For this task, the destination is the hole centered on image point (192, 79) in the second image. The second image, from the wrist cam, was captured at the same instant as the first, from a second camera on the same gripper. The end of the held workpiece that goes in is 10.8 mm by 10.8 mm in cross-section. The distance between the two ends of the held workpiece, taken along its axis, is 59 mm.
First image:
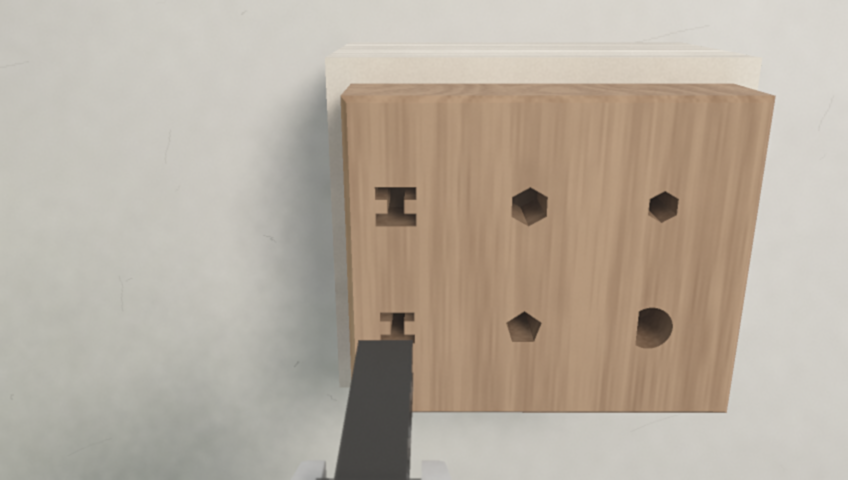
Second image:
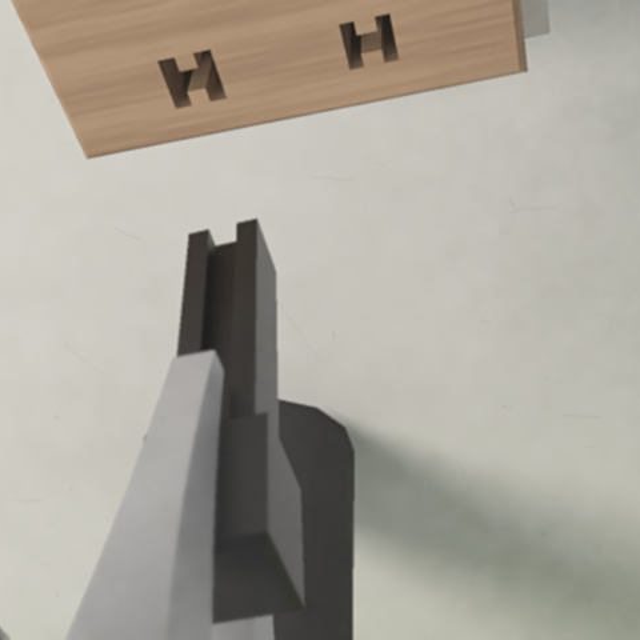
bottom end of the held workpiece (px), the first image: (386, 362)
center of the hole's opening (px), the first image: (395, 206)
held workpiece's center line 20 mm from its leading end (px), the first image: (379, 425)
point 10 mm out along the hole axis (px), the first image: (394, 217)
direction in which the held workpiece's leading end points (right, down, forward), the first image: [0.01, -0.40, 0.92]
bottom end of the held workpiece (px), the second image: (233, 251)
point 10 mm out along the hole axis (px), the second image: (185, 105)
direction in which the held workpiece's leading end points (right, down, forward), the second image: [-0.02, -0.67, 0.74]
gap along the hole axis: 59.3 mm
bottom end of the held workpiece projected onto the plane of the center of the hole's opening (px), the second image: (263, 62)
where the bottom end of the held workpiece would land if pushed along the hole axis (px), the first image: (398, 259)

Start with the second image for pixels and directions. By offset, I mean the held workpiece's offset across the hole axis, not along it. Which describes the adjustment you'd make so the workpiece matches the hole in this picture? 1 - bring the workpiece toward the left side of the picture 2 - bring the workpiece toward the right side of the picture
1

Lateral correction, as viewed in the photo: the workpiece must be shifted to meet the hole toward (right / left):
Left

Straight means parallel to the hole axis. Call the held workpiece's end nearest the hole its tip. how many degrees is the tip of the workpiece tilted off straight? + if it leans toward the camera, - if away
-2.0°

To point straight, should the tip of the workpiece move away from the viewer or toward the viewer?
toward

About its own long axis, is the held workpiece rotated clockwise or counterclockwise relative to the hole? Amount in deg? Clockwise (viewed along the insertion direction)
0.0°

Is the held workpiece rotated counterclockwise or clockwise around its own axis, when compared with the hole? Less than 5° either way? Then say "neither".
neither

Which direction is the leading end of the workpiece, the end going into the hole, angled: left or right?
left

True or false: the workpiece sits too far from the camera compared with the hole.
False

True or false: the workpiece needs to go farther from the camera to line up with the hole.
True
